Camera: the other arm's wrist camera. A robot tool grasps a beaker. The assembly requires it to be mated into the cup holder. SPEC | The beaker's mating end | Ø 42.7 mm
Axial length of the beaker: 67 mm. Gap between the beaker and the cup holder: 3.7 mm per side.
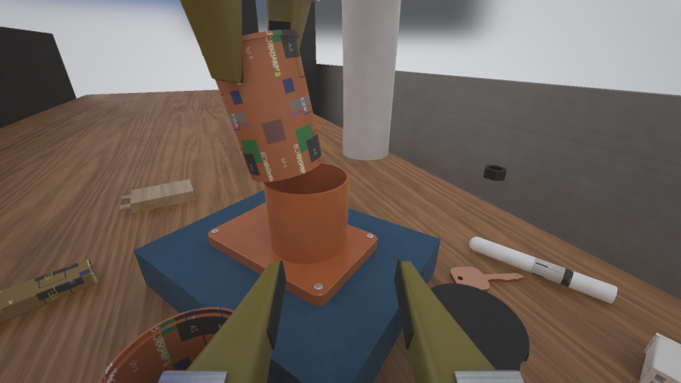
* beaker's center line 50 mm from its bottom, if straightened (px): (280, 75)
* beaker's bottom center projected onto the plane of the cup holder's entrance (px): (288, 181)
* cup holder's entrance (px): (306, 176)
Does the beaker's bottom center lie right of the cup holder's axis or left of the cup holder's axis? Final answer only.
left
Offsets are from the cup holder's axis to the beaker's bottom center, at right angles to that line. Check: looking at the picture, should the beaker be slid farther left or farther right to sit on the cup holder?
Farther right
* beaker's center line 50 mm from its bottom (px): (261, 77)
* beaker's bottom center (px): (287, 167)
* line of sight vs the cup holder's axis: 67 degrees
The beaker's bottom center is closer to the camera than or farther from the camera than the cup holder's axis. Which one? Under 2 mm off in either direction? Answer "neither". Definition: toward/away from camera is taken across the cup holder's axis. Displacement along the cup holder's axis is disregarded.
closer
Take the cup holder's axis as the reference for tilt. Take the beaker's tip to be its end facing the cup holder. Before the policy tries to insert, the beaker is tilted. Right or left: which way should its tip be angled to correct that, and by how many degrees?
Left, 12 degrees
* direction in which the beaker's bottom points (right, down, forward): [0.20, 0.90, 0.38]
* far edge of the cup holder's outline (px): (304, 162)
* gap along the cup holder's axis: 9 mm
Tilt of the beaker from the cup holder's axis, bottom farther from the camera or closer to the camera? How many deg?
closer, 4 degrees
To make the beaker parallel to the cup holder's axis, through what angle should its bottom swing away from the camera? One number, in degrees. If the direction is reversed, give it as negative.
+4
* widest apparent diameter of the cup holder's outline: 81 px
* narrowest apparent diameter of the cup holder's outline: 31 px
